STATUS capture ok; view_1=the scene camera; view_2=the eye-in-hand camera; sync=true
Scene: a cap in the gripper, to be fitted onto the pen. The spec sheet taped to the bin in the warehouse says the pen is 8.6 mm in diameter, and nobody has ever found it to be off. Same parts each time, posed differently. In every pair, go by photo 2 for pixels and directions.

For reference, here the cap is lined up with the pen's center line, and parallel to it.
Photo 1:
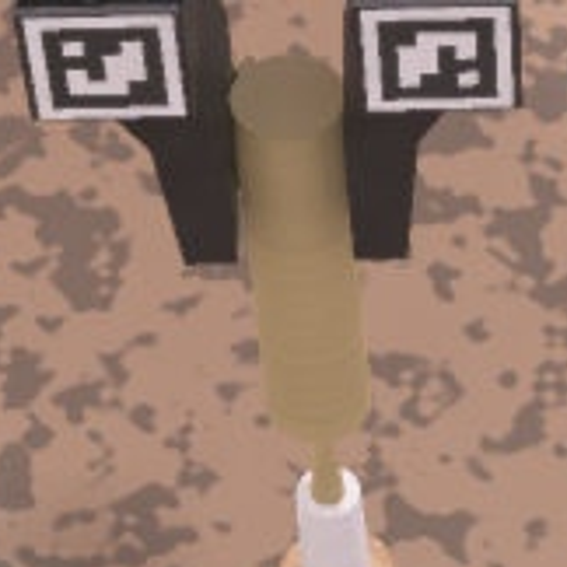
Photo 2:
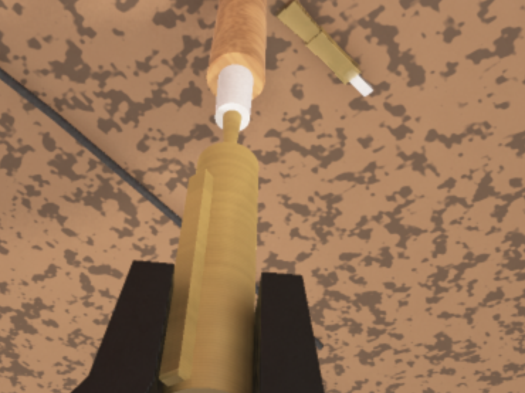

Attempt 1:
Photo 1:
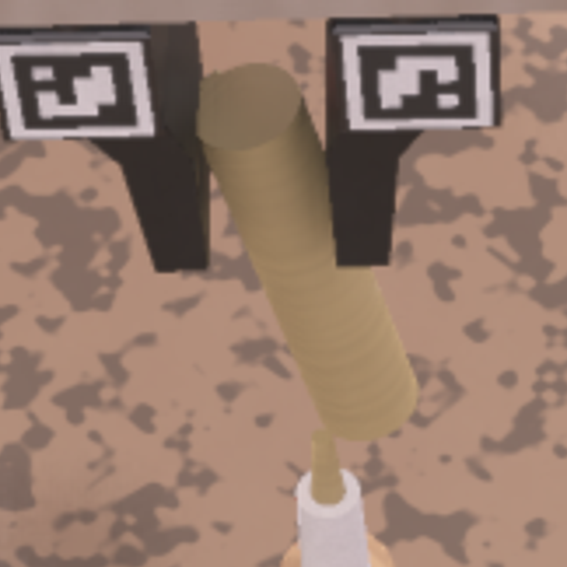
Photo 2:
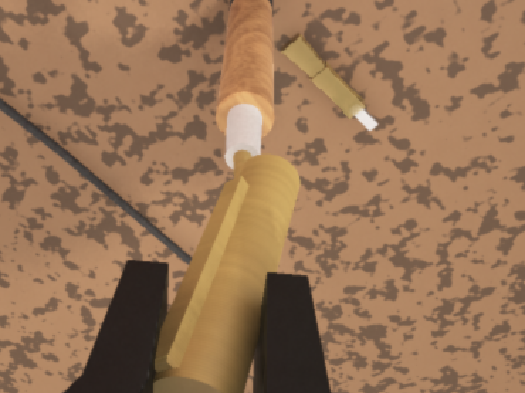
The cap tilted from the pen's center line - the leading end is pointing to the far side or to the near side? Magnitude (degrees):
1 deg to the far side

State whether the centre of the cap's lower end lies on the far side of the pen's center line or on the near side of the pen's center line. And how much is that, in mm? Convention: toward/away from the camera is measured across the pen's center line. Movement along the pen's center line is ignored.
3.6 mm to the near side

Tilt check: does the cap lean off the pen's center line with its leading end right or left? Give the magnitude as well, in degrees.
11 deg right

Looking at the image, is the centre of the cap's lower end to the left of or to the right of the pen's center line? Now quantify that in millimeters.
5.9 mm right
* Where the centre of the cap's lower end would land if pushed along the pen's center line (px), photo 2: [269, 175]
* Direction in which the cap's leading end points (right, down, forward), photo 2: [0.24, -0.56, 0.79]

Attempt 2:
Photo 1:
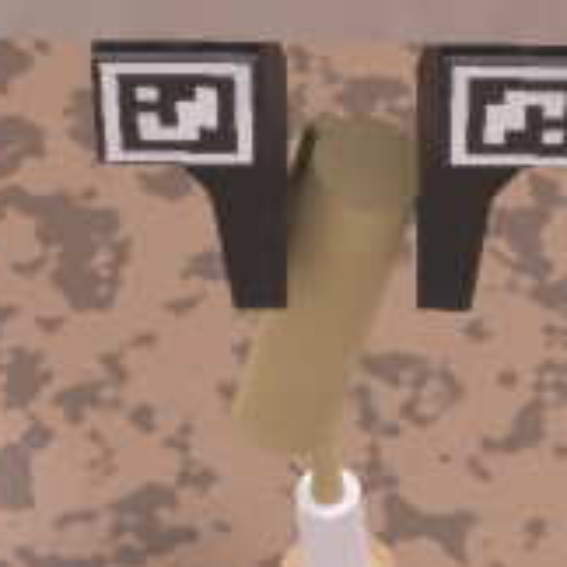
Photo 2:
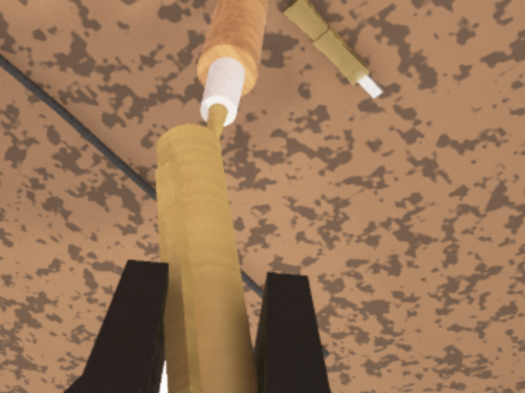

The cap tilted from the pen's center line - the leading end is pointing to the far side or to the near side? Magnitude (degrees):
5 deg to the near side

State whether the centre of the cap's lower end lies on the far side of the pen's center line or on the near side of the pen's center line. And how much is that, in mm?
0.1 mm to the near side

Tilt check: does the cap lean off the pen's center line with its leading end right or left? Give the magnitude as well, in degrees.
15 deg left

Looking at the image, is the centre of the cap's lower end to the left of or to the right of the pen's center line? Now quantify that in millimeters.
4.2 mm left
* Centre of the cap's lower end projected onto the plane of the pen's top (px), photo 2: [191, 135]
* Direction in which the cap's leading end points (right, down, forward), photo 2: [-0.13, -0.72, 0.68]

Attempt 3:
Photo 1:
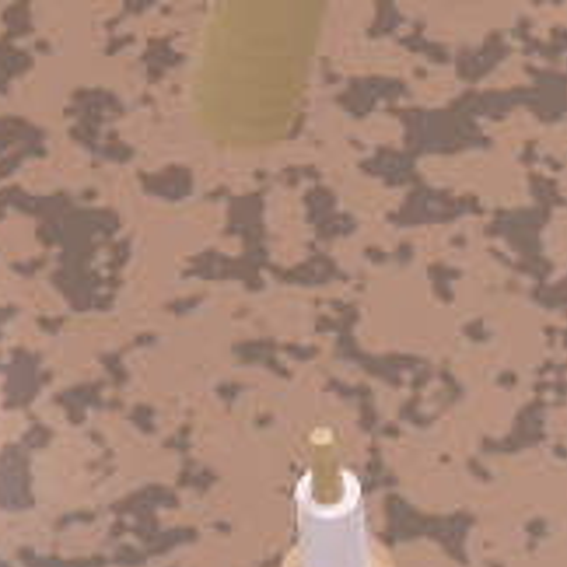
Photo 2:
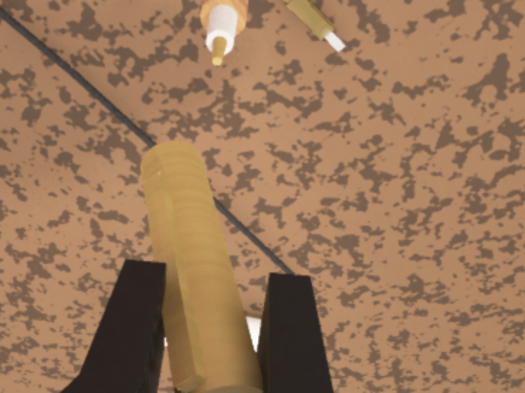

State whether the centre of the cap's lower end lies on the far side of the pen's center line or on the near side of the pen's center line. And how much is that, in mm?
4.4 mm to the near side

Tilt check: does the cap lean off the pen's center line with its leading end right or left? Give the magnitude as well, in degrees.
15 deg left

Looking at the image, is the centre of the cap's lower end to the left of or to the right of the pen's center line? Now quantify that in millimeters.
6.2 mm left
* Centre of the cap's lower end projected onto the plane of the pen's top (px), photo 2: [197, 42]
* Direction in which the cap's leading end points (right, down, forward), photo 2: [-0.21, -0.63, 0.75]

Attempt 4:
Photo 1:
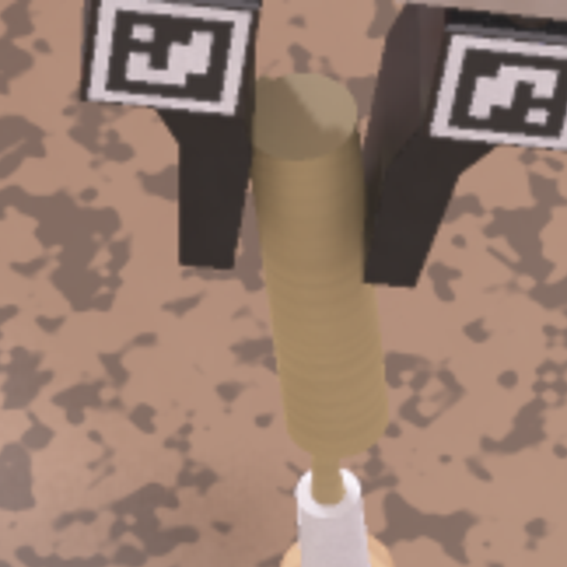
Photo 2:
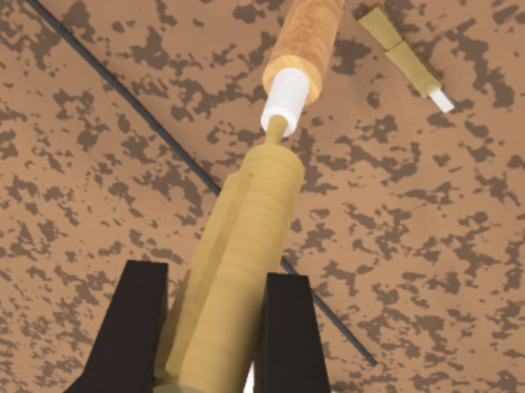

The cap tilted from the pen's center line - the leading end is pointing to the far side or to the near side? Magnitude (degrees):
0 deg

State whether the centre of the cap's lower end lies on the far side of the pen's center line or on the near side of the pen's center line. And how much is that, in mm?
0.1 mm to the far side

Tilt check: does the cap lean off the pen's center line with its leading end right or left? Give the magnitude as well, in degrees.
1 deg right

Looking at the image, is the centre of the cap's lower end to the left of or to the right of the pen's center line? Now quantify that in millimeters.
2.0 mm right
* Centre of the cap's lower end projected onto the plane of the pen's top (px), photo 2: [277, 156]
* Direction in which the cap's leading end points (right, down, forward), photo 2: [0.26, -0.62, 0.74]
